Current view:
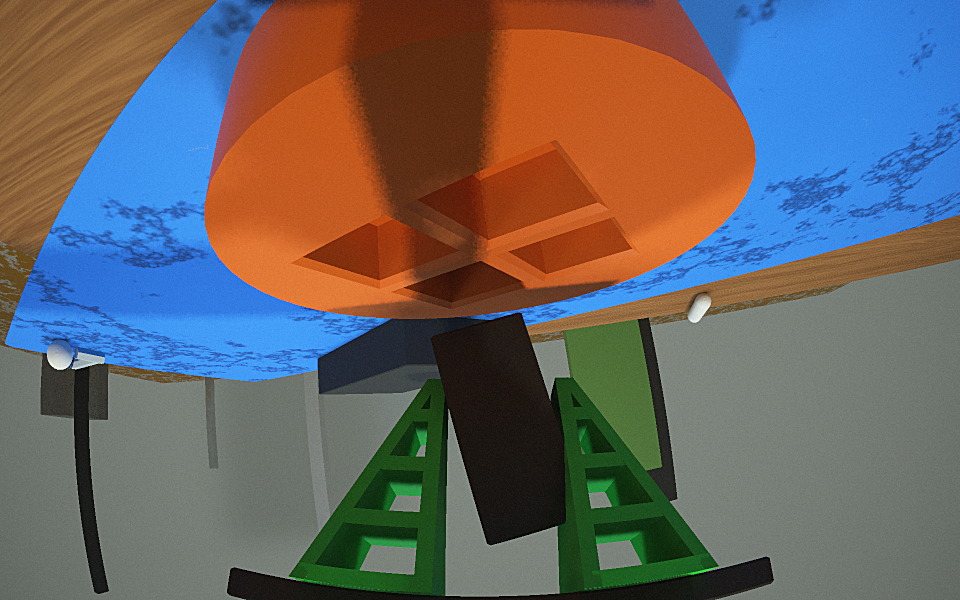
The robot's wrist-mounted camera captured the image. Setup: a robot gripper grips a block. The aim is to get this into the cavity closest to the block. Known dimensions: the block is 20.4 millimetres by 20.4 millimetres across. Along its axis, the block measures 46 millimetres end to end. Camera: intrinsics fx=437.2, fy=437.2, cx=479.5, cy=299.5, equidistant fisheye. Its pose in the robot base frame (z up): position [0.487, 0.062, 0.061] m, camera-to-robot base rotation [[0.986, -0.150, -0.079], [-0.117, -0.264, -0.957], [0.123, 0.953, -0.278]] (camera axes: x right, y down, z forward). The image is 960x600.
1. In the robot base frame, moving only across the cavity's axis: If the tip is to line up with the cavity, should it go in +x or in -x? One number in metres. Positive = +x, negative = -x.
-0.0019

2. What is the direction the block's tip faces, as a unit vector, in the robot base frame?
[-0.16, -0.08, -0.98]

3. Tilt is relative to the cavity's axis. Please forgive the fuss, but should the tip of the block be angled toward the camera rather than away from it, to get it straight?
Yes

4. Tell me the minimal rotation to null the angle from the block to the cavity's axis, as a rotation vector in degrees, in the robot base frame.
[5, -9, 0]

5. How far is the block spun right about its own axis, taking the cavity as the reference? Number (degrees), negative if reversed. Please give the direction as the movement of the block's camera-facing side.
31

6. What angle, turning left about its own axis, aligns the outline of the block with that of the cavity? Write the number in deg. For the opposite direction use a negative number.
31

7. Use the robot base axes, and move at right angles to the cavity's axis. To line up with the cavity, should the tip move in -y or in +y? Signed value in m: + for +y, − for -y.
0.0000

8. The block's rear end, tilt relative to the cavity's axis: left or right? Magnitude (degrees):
9° right

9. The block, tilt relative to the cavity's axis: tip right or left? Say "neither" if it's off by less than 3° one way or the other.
Left

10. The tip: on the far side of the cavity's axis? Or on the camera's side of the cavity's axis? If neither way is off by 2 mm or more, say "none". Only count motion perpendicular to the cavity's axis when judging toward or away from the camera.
none

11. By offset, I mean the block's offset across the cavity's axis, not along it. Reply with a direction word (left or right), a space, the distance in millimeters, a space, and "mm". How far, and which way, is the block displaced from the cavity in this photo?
right 1.9 mm

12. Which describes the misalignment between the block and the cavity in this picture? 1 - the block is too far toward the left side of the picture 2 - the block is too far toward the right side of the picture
2

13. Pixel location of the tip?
(477, 336)

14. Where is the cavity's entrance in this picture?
(463, 288)

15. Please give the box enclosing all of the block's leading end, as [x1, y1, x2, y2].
[432, 312, 518, 357]

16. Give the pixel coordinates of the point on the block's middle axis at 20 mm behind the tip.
(501, 417)

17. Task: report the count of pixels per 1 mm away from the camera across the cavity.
1.3

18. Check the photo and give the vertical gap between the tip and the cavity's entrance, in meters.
0.0124

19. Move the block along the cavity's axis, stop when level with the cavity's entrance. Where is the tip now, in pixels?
(471, 287)

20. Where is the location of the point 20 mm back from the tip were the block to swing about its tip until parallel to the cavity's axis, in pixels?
(488, 421)
